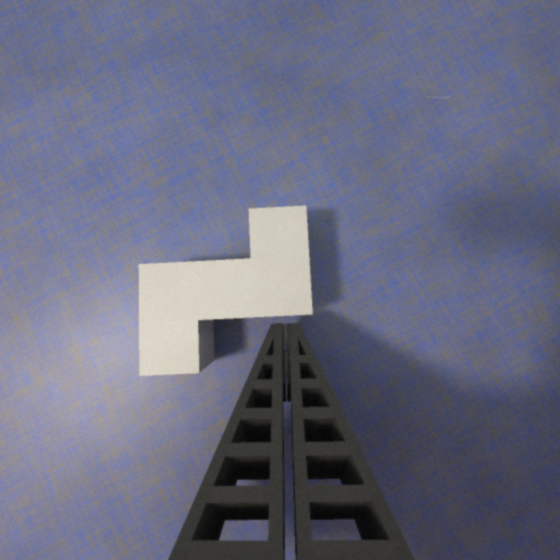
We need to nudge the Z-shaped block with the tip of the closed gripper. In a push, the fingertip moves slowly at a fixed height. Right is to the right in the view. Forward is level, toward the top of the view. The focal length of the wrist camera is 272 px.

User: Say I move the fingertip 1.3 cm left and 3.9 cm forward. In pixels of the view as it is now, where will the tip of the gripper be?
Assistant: (256, 243)

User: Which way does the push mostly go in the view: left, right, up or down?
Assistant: up

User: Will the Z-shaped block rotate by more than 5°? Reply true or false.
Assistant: true
